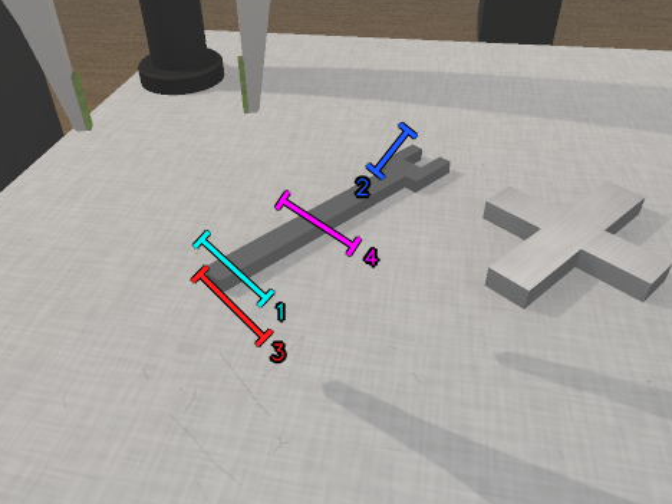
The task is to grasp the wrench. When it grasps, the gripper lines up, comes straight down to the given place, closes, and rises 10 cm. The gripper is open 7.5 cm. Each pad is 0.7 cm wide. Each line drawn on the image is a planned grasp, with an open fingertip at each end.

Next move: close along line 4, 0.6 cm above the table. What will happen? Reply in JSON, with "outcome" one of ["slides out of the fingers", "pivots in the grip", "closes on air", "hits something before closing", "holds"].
{"outcome": "holds"}
